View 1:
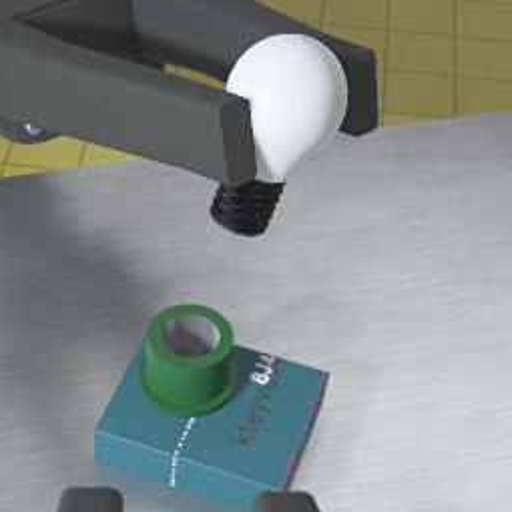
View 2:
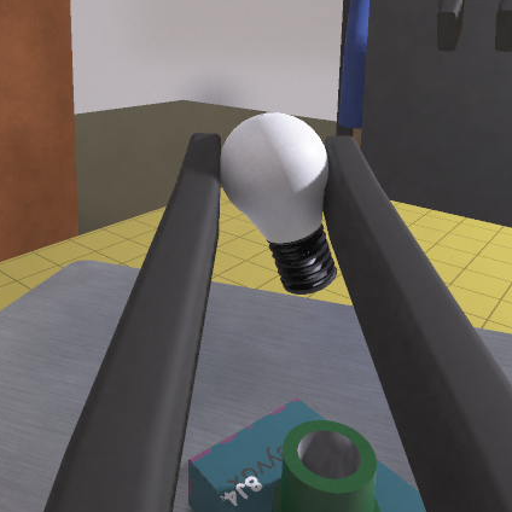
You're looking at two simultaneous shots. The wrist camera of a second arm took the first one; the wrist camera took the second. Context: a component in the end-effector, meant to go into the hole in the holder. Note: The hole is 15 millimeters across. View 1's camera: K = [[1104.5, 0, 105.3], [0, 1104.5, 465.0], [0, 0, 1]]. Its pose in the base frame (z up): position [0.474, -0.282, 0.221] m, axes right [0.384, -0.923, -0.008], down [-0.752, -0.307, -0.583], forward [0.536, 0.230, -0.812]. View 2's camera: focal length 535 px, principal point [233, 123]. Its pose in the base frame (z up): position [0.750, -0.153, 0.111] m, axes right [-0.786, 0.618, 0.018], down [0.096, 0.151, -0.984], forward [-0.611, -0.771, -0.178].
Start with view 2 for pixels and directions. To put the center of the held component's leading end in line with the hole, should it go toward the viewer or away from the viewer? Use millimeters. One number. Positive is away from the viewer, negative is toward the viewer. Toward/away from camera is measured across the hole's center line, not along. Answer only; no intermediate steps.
-5.9
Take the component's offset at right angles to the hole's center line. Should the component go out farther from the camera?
No
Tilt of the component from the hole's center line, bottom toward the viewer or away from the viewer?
away
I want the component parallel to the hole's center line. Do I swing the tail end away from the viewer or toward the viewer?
away
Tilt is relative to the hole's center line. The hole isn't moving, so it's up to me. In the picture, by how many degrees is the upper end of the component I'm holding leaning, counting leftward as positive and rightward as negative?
18.6°
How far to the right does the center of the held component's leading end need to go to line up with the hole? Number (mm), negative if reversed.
6.7
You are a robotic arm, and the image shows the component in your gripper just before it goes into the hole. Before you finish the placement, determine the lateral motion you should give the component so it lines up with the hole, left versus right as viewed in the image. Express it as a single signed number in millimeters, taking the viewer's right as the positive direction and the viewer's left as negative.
+6.7 mm
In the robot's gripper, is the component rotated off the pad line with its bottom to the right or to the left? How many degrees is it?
right, 19.6°
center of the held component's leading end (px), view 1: [237, 220]
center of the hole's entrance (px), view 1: [190, 335]
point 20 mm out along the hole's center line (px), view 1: [194, 279]
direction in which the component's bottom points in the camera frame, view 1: [-0.26, 0.71, 0.65]
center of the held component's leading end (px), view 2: [309, 278]
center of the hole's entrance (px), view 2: [328, 453]
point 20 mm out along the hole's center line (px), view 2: [333, 379]
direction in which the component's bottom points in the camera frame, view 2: [0.31, 0.93, 0.21]
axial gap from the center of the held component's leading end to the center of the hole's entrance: 41.8 mm
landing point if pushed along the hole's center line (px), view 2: [302, 431]
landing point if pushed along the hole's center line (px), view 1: [223, 345]
